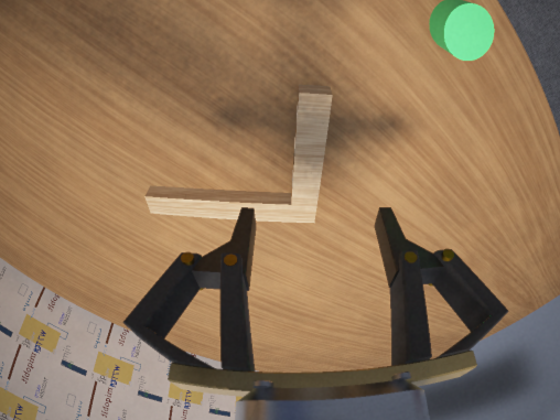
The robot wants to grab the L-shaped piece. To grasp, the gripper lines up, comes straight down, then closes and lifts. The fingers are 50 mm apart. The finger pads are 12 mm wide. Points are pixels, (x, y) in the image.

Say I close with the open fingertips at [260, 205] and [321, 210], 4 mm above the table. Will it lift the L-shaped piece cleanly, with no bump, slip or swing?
No.
